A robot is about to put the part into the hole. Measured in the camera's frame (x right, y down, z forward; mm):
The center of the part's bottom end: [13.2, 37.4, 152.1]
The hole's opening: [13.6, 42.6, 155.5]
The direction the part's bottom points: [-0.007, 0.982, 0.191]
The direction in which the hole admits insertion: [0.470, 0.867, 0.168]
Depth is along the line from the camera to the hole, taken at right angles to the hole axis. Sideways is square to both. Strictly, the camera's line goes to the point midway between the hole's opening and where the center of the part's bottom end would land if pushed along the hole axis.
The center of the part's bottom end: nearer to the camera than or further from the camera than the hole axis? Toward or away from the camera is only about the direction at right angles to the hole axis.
Nearer
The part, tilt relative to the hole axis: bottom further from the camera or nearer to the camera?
Further
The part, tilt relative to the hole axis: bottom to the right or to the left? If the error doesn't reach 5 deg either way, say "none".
Left
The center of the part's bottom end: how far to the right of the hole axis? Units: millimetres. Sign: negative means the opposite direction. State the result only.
2
